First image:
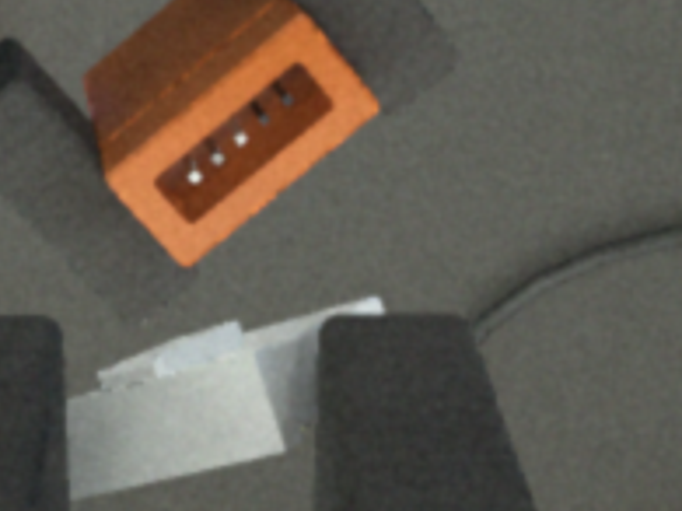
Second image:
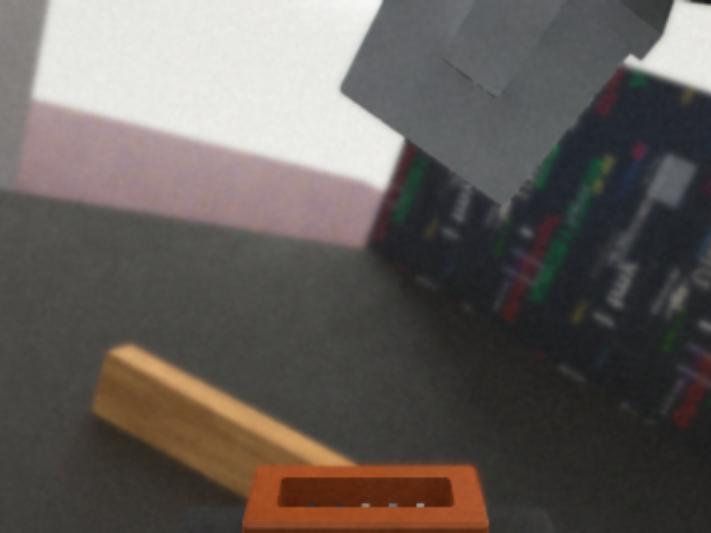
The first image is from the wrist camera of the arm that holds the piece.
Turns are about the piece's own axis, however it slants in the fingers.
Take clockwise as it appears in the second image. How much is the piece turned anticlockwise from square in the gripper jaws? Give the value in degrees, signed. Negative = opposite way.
21.6
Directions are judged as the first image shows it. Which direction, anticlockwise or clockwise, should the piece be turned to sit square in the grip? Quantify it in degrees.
clockwise, 21.6 deg
